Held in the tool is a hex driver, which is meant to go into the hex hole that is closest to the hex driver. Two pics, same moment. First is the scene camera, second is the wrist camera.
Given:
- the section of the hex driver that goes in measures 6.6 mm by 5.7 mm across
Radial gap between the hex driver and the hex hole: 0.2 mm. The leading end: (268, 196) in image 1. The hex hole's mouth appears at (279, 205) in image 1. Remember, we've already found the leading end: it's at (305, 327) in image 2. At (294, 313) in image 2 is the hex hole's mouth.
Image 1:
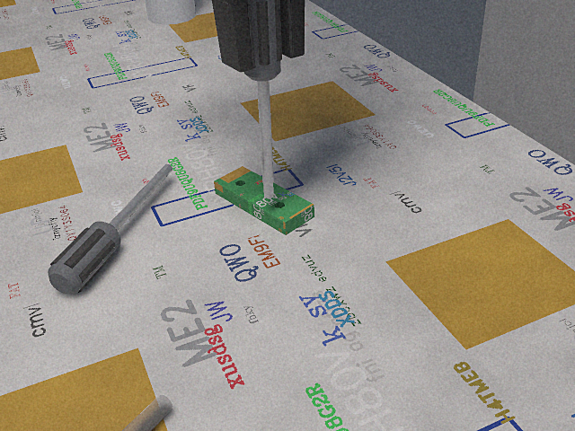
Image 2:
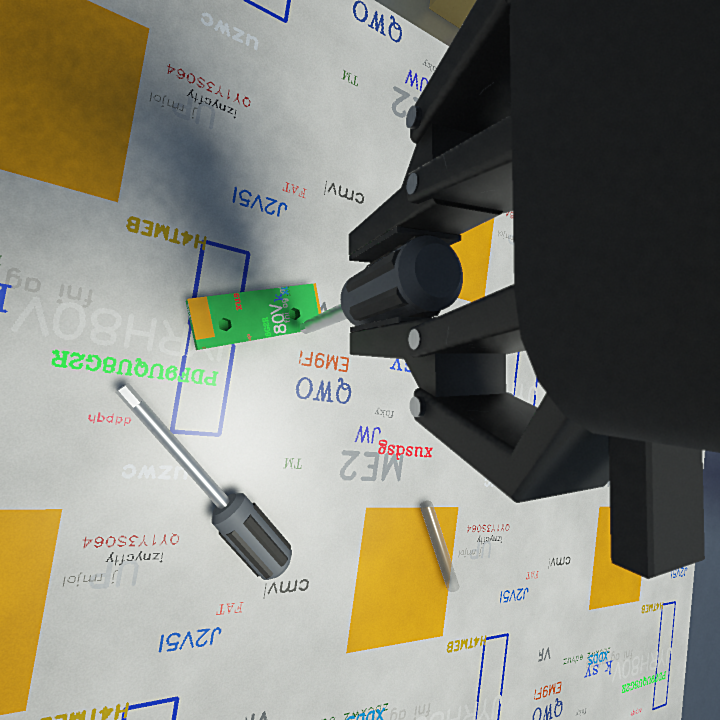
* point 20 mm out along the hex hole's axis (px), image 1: (277, 177)
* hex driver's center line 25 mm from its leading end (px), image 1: (267, 158)
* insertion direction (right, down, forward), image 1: [0.04, 0.81, 0.58]
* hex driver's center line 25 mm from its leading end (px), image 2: (320, 321)
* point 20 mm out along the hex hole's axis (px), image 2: (307, 310)
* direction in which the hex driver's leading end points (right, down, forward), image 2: [-0.40, 0.05, 0.92]
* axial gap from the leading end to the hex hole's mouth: 10.9 mm
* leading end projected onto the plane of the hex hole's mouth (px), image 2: (298, 329)
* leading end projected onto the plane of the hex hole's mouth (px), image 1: (270, 211)
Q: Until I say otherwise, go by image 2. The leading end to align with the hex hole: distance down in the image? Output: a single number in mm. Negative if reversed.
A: -8.4
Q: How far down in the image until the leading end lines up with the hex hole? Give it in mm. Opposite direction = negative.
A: -8.4
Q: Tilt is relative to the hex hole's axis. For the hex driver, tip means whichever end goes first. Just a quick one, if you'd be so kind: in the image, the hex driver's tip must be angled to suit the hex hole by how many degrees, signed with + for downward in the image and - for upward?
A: -4.2°
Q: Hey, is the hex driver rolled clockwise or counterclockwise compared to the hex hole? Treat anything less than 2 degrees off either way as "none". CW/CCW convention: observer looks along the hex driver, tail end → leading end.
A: clockwise
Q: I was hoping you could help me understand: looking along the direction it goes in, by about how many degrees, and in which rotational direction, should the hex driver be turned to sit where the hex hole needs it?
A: 11.0° counterclockwise
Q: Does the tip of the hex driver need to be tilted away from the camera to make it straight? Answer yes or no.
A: no
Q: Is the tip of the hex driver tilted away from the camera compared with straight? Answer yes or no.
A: yes
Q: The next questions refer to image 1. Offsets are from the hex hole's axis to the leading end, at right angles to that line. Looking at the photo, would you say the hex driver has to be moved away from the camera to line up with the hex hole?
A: Yes
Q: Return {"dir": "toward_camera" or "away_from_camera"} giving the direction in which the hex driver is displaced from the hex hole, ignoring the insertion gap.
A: {"dir": "toward_camera"}
